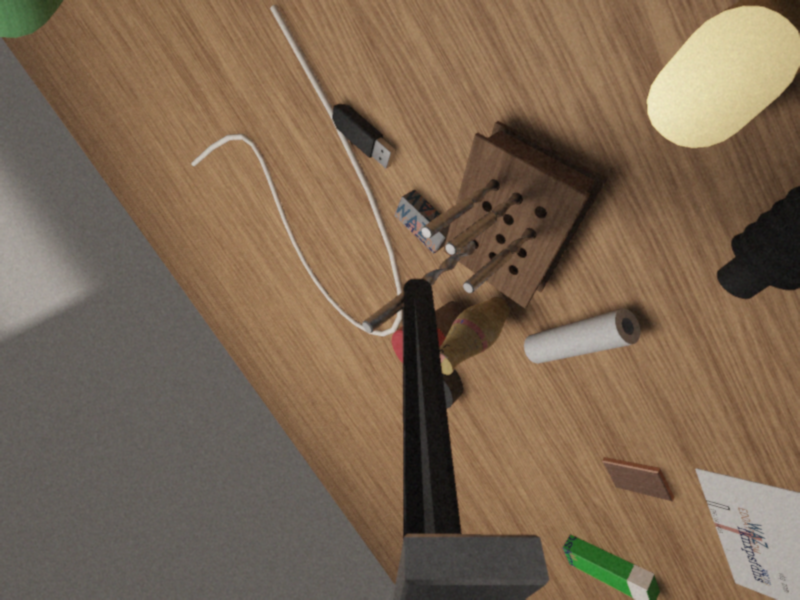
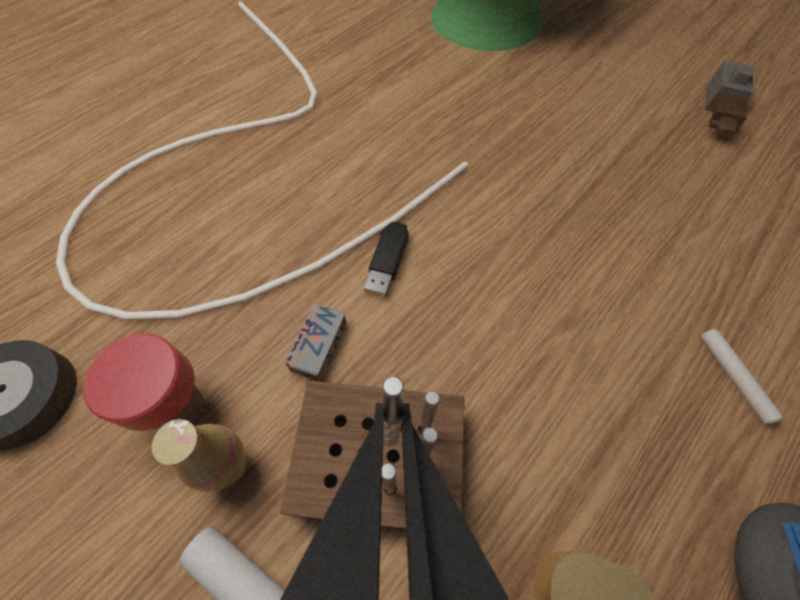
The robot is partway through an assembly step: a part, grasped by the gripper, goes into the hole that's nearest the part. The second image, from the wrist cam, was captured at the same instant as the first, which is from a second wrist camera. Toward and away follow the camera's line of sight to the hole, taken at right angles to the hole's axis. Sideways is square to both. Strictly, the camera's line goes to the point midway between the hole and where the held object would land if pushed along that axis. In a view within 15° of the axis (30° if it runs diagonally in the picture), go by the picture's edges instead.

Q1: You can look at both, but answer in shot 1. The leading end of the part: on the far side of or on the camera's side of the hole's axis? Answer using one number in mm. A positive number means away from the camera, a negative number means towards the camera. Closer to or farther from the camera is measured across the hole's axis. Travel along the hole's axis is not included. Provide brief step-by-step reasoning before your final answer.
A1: Leading end at (472, 246), hole at (508, 219)
Gap along the axis ≈ 26.1 mm
Pushed straight in, it lands at (506, 219)
Its miss has a component of 0.9 px away from the camera
Scale that way ≈ 1.76 px/mm
Offset = 0.9 / 1.76 = 0.5 mm
Answer: 0.5
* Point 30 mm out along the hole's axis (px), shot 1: (468, 251)
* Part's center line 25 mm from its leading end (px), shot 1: (435, 275)
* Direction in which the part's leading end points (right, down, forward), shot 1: [0.68, -0.52, 0.52]
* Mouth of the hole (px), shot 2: (393, 456)
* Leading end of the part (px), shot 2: (392, 441)
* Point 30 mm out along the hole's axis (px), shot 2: (392, 441)
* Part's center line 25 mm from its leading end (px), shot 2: (392, 424)
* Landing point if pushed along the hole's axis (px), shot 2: (392, 454)
